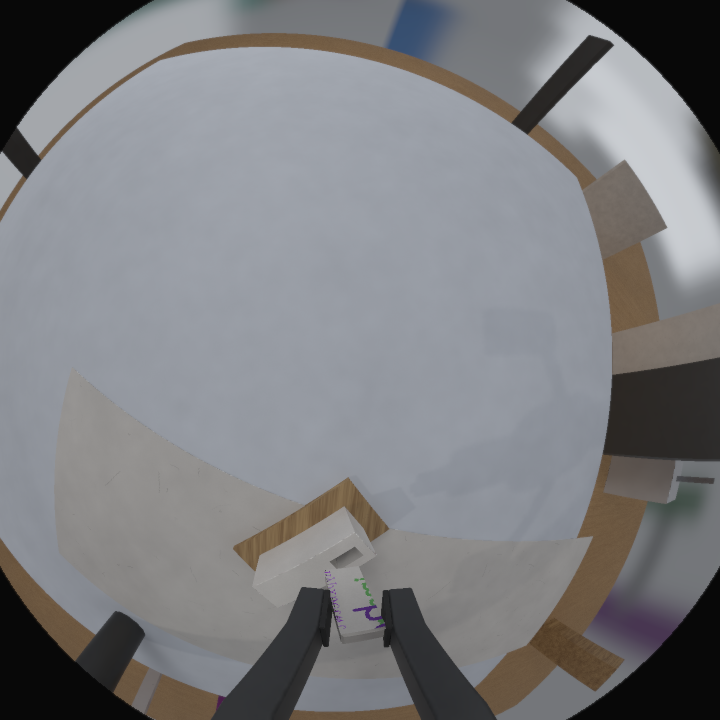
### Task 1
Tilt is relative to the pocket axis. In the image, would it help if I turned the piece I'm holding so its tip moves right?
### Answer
Yes
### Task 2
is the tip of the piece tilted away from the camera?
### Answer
no
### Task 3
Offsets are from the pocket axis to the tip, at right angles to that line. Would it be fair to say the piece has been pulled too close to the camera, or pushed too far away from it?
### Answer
pulled
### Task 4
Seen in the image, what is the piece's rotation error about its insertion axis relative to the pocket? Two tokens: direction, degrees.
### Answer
clockwise 33
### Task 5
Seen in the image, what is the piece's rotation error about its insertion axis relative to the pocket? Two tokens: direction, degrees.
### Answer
clockwise 33
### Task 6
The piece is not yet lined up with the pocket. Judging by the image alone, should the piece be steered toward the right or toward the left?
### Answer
Toward the right
